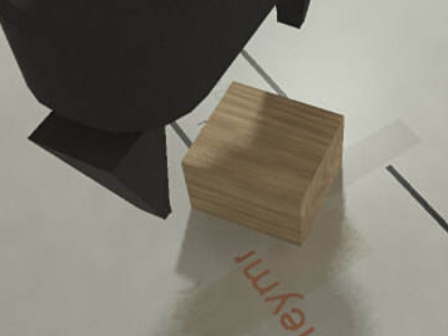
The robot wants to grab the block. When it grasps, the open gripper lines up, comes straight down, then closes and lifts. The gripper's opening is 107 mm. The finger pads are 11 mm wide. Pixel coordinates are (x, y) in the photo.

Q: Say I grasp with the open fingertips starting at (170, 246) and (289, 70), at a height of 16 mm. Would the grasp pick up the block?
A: Yes.
